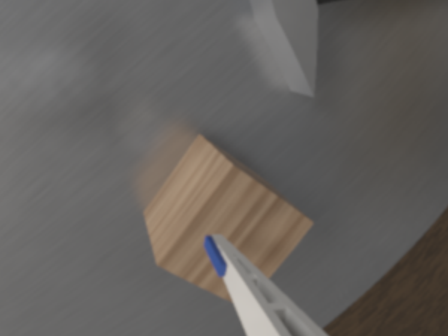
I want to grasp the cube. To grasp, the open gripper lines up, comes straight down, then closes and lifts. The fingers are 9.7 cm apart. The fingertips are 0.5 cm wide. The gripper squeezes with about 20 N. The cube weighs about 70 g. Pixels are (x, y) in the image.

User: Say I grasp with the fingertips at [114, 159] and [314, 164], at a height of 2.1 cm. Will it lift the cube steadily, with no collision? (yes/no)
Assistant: no
